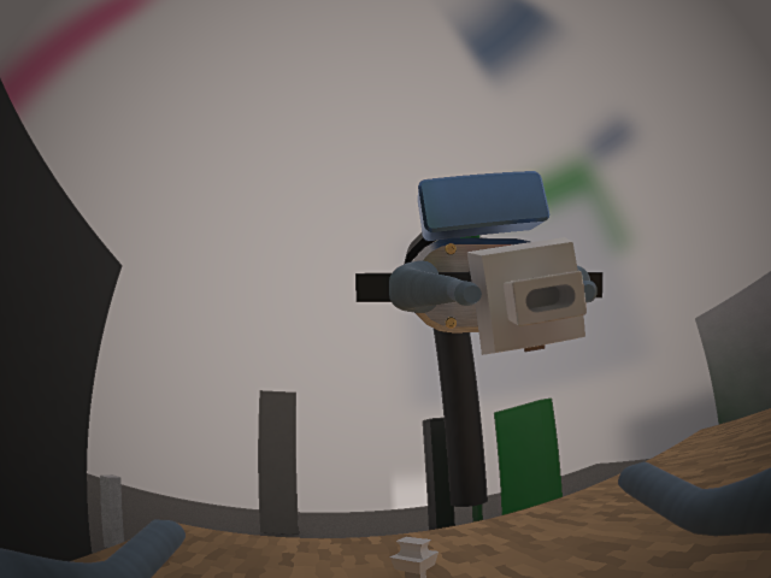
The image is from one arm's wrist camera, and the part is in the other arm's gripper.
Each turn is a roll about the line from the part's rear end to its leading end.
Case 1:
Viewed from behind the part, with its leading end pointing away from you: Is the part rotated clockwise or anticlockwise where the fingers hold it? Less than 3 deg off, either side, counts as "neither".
Clockwise
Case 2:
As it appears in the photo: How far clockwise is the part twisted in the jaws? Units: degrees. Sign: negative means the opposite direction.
-8
